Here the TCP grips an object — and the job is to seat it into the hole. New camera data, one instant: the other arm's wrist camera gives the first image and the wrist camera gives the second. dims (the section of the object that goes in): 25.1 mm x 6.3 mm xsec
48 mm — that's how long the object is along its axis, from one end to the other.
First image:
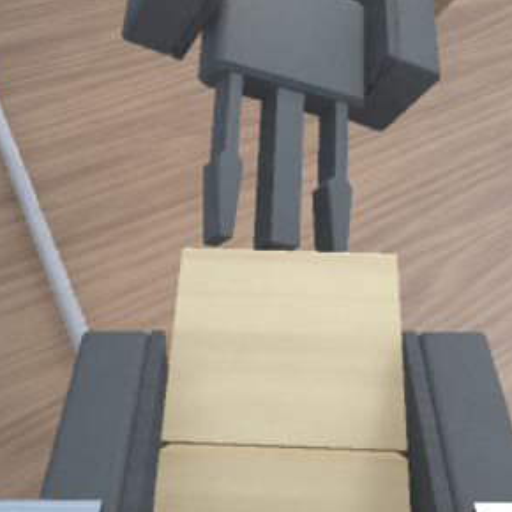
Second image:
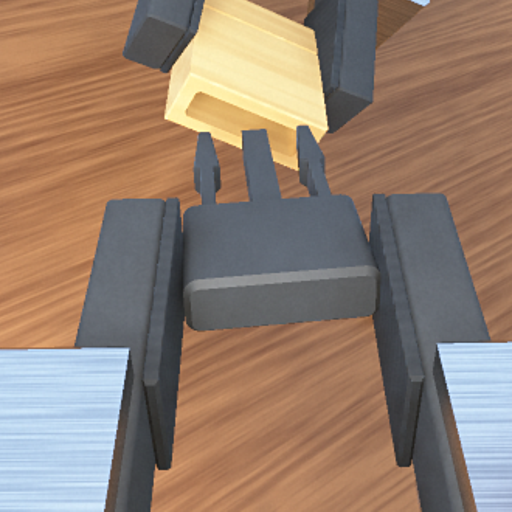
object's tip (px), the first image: (275, 251)
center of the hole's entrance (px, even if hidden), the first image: (289, 270)
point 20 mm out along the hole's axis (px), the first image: (292, 163)
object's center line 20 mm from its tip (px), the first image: (280, 136)
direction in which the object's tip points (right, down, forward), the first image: [-0.05, 0.92, -0.40]
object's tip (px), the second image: (254, 142)
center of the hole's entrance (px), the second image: (246, 125)
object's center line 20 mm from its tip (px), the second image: (264, 195)
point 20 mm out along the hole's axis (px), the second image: (245, 192)
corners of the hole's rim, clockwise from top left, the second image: (197, 90), (308, 135), (292, 158), (183, 114)
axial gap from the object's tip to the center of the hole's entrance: 4 mm
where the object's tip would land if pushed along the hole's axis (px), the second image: (254, 131)
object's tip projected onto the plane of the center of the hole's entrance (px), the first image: (275, 272)
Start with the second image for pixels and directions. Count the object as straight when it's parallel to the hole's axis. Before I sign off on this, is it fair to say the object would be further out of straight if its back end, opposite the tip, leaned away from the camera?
No
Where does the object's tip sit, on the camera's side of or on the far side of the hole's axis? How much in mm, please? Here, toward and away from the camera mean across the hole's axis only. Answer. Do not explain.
2 mm to the far side
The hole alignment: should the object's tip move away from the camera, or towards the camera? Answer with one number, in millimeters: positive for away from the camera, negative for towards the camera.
-2
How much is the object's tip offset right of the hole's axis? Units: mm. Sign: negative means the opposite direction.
2
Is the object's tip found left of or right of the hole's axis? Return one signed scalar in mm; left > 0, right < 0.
-2
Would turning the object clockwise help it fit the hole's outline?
Yes.
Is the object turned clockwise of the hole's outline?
No.
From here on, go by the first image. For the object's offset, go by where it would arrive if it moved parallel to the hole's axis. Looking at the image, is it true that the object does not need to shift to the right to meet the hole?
No
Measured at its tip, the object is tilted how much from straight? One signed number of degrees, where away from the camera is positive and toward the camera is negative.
+12°
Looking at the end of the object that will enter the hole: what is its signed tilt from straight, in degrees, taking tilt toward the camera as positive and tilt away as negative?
-12°
